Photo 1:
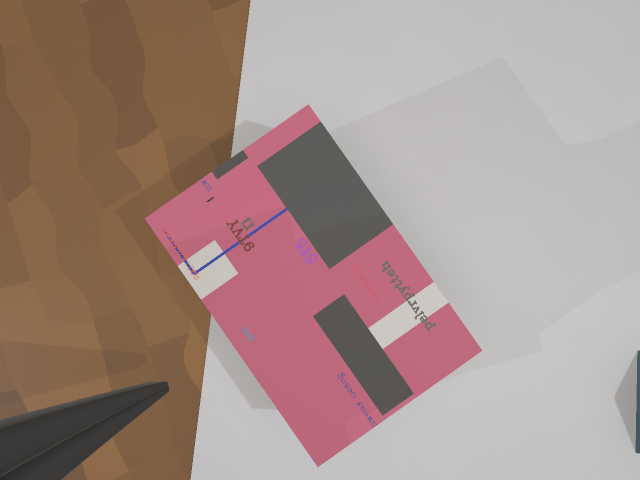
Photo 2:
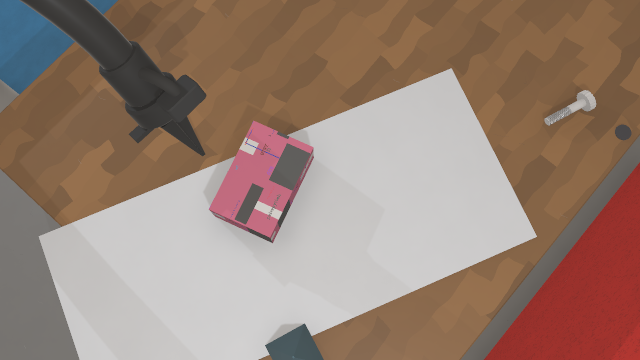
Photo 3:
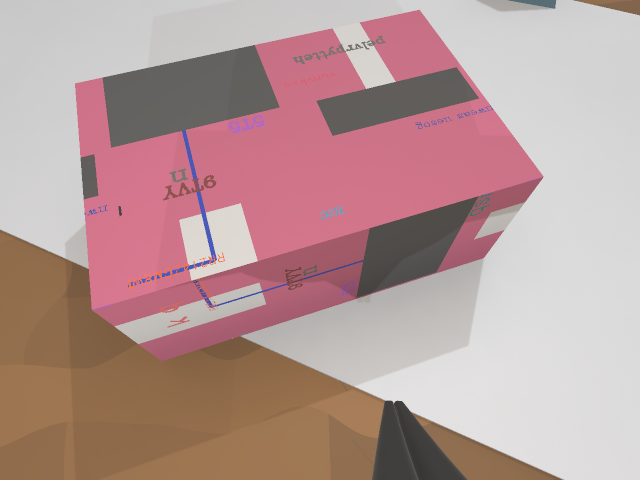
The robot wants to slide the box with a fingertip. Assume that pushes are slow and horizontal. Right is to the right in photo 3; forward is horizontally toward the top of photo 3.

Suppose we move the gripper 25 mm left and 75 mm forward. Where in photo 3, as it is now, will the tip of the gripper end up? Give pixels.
[304, 194]

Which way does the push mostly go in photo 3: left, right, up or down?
up

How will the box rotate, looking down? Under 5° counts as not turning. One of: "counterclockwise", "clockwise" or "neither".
neither

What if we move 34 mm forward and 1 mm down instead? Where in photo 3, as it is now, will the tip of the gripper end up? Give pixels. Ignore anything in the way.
[382, 305]
